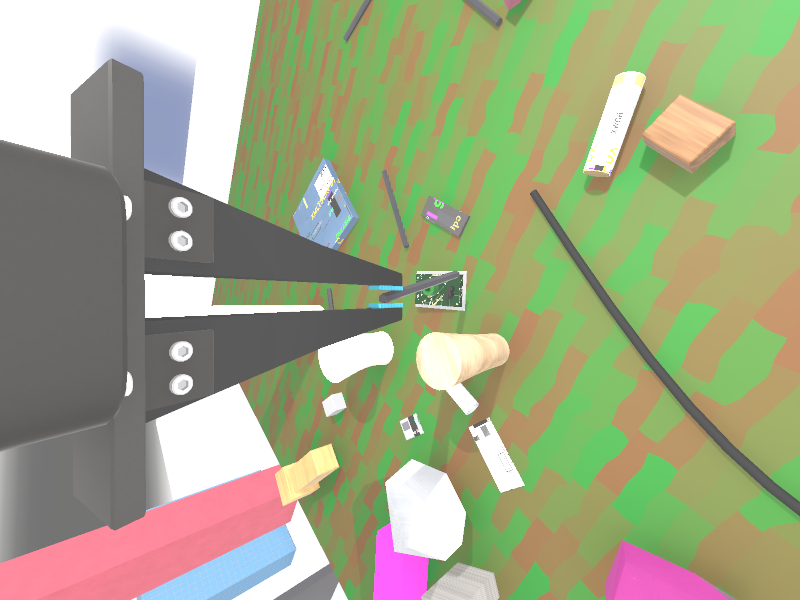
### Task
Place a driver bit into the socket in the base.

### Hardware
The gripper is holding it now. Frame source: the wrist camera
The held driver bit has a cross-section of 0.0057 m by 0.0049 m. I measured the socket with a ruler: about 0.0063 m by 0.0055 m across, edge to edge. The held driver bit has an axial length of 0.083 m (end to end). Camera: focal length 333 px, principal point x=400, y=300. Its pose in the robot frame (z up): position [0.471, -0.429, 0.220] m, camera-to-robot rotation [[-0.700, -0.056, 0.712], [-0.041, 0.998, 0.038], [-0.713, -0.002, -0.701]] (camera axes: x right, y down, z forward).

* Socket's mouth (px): x=427, y=289
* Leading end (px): x=456, y=274
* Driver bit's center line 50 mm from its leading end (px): x=417, y=287
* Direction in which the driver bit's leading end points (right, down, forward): [0.60, -0.22, 0.77]
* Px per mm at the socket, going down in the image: 1.2
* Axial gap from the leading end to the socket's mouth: 13.1 mm
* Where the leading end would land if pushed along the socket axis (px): x=465, y=275
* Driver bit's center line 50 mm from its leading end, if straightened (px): x=414, y=269
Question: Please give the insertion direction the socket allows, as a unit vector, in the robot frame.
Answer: [0.12, 0.00, -0.99]
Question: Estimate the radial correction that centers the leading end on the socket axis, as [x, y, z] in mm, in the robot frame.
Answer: [32.5, 11.5, 3.9]
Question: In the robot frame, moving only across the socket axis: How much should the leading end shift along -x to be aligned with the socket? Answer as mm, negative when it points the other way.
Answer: -32.5
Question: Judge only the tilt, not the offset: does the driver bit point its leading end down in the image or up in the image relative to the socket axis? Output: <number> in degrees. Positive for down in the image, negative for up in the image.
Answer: -12
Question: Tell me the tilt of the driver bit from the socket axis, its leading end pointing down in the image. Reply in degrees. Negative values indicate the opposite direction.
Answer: -12
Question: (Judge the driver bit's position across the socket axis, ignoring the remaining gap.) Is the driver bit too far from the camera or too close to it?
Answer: Too close to the camera, by 32.2 mm.
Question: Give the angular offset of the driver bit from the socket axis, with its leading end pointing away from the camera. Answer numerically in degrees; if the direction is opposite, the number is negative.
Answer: +2
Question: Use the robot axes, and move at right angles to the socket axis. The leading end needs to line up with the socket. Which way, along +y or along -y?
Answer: +y
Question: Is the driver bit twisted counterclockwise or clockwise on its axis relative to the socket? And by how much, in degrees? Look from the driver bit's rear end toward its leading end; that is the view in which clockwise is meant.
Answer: Can't tell exactly from this view: somewhere between 15° clockwise and 25° counterclockwise. I'd look again from closer, or from another side.
